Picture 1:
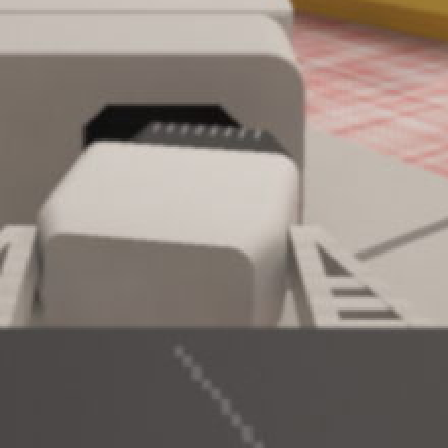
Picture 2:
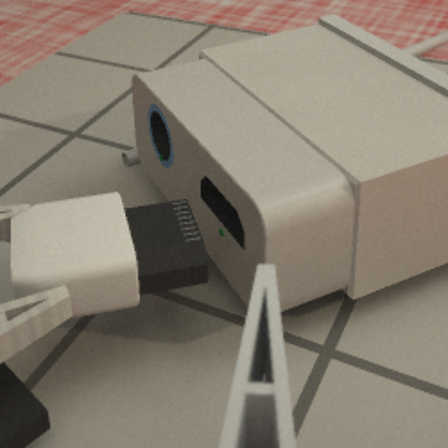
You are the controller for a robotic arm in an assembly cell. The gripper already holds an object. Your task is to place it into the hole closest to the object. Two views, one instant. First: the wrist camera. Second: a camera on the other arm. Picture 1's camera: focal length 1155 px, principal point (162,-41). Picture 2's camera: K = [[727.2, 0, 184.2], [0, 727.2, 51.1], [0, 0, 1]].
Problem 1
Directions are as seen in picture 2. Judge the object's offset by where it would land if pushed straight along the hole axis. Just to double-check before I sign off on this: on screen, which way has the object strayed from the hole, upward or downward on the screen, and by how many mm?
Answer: Downward, 4 mm

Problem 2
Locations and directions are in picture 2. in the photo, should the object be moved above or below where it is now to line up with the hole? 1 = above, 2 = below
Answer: 1

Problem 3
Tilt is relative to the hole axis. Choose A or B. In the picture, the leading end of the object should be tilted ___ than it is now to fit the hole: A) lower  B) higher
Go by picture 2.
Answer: B

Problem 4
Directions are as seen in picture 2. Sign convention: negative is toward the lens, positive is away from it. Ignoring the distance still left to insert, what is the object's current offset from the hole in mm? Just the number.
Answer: -5

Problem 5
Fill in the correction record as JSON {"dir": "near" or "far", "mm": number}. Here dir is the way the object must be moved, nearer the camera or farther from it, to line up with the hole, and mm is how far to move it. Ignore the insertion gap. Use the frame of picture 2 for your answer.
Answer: {"dir": "far", "mm": 5}

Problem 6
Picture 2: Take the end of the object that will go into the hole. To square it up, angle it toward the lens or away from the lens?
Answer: Away from the lens
